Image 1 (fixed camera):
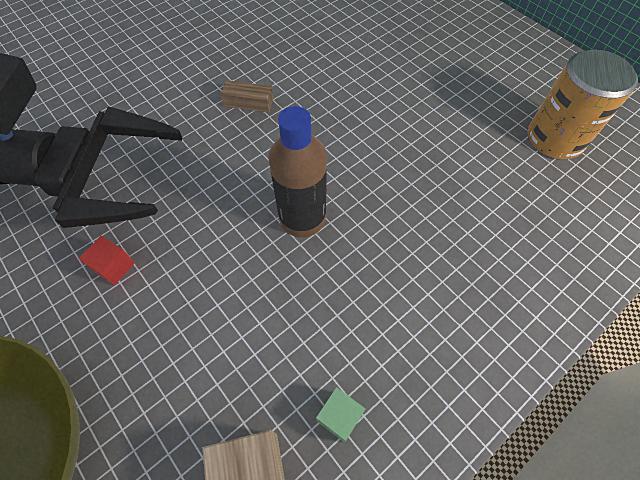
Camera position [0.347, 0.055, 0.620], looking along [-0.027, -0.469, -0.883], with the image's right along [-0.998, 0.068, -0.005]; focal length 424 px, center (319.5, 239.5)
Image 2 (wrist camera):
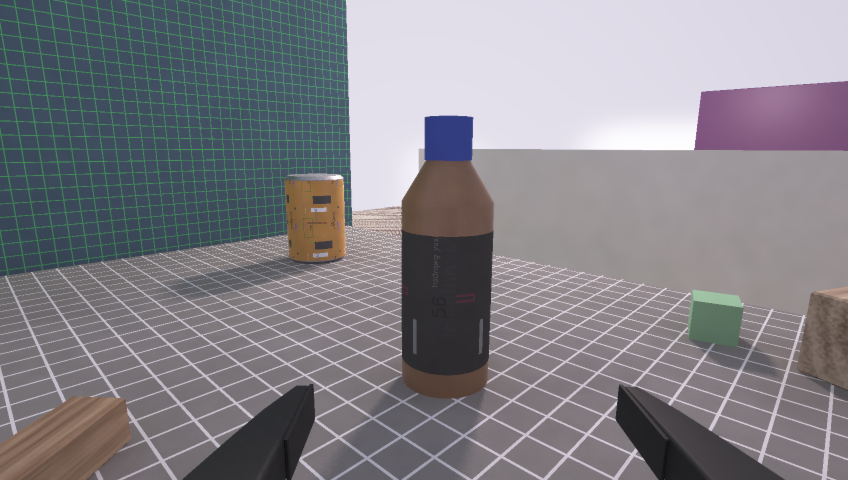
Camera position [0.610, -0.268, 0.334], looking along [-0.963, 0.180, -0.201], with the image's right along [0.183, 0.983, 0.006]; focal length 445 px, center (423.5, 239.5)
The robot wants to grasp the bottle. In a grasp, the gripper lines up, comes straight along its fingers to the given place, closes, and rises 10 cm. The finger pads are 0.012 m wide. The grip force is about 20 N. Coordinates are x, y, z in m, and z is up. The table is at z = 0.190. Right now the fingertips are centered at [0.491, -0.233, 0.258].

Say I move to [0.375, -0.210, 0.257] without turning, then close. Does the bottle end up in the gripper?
No

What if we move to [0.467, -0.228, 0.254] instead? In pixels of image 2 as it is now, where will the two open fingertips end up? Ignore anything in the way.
[331, 373] and [588, 373]

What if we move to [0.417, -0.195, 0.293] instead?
[403, 238] and [602, 239]

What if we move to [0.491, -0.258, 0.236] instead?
[234, 474] and [536, 474]

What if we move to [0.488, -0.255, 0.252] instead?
[239, 421] and [543, 422]
